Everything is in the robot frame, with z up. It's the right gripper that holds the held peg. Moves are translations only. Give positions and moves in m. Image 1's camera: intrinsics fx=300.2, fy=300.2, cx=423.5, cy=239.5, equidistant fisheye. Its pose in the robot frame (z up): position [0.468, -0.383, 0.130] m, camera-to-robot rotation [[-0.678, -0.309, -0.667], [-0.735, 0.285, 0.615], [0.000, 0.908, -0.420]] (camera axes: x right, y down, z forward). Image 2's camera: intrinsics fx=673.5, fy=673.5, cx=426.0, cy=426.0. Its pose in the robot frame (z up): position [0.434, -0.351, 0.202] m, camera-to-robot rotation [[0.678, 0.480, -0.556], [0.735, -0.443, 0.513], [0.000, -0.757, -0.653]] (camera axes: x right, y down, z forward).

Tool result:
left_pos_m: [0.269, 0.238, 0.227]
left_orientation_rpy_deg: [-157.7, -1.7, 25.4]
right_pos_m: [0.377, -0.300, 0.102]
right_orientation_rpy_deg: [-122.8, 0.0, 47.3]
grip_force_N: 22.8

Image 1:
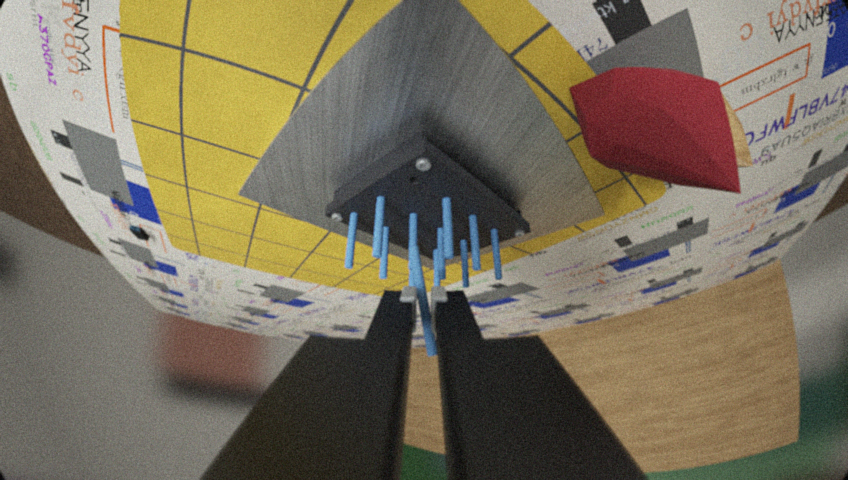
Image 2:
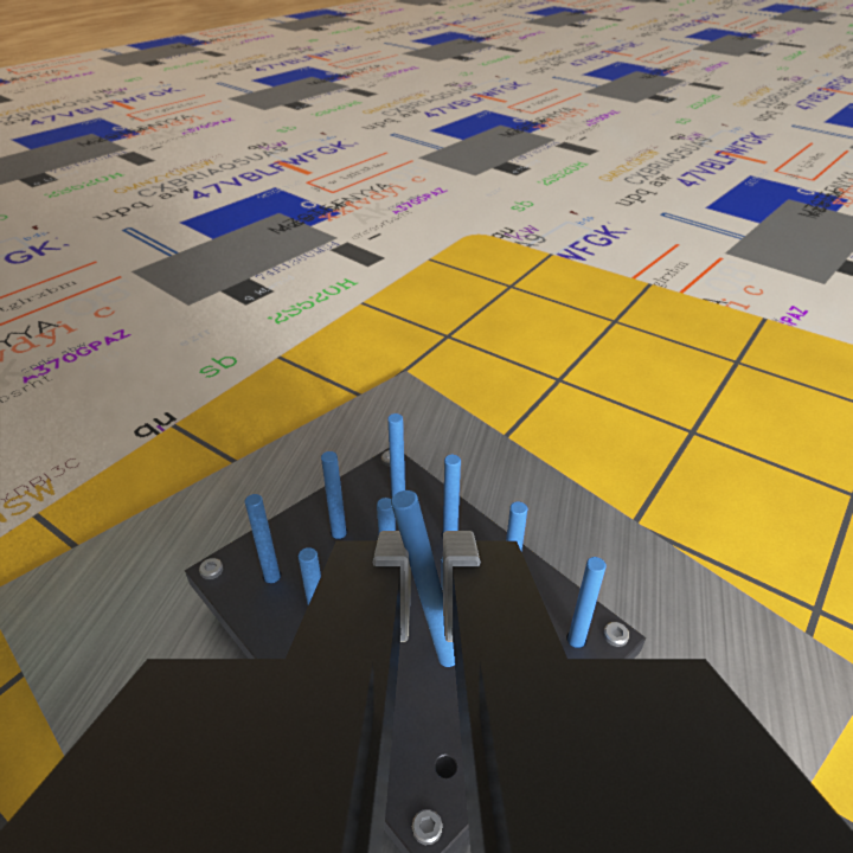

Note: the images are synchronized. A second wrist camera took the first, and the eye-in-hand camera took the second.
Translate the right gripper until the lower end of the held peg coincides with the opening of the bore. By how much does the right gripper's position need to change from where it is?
[0.007, -0.006, -0.029]
